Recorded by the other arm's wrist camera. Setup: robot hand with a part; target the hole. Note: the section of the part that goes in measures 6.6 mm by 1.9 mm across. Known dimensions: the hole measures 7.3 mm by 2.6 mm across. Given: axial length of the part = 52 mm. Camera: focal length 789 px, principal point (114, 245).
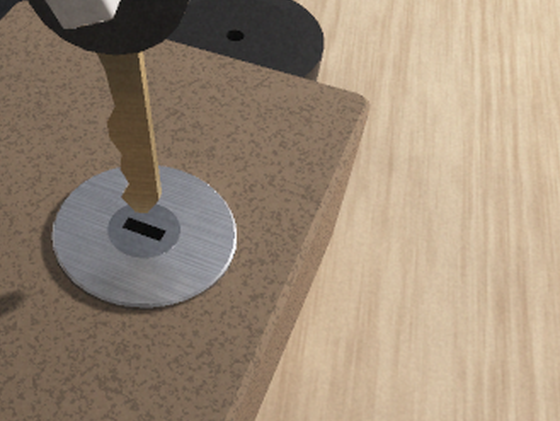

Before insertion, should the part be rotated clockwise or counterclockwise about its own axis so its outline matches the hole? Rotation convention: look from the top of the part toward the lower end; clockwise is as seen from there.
clockwise

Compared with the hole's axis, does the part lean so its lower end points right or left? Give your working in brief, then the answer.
Lower end at (142, 208)
30 mm back along its center line: (116, 42)
If it were straight, that would be at (143, 58)
The difference has a component of 27.3 px left
At about 7.48 px/mm, that's 27.3 / 7.48 = 3.6 mm
Its top leans asin(3.6 / 30) = 7° that way, so its lower end points right
Answer: right

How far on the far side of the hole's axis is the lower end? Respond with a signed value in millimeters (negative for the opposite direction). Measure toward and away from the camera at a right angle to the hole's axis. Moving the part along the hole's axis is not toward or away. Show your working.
Lower end at (142, 208), hole at (144, 229)
Gap along the axis ≈ 9.0 mm
Pushed straight in, it lands at (142, 243)
Its miss has a component of 14.5 px closer to the camera
Scale that way ≈ 4.52 px/mm
Offset = 14.5 / 4.52 = 3.2 mm
Answer: -3.2

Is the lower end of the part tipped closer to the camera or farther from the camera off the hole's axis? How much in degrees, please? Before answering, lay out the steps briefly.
Lower end at (142, 208)
30 mm back along its center line: (116, 42)
If it were straight, that would be at (143, 58)
The difference has a component of 19.2 px farther from the camera
At about 4.7 px/mm, that's 19.2 / 4.7 = 4.1 mm
Its top leans asin(4.1 / 30) = 8° that way, so its lower end points closer to the camera
Answer: closer, 8°
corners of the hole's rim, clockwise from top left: (128, 217), (166, 230), (160, 241), (121, 227)
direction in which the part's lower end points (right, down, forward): [0.14, 0.72, 0.68]
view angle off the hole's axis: 40°
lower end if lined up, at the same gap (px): (144, 194)
